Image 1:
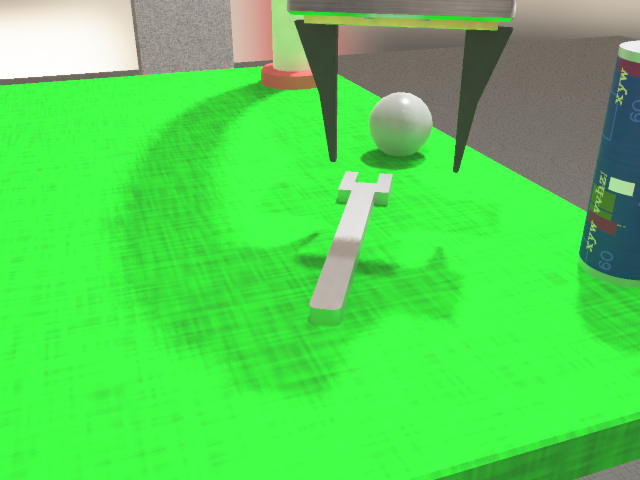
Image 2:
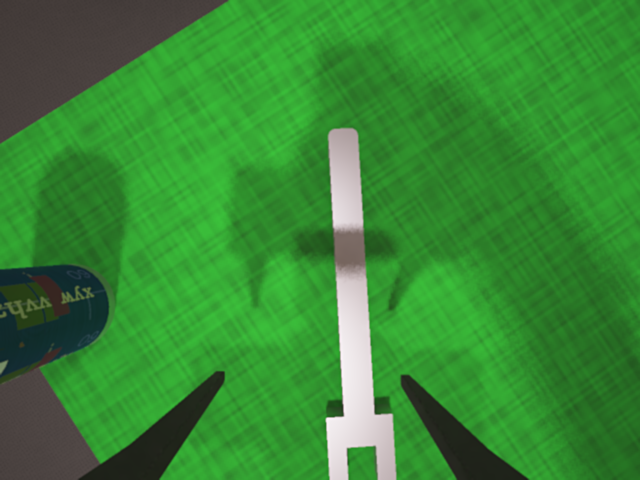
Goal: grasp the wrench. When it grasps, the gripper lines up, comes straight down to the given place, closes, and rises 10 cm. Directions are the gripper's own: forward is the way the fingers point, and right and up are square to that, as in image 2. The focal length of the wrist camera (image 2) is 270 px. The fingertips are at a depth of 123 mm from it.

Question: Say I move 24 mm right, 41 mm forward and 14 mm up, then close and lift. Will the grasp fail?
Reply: No

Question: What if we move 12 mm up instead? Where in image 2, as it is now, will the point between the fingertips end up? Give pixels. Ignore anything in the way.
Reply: (313, 350)

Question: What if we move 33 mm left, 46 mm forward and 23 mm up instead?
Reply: (262, 303)
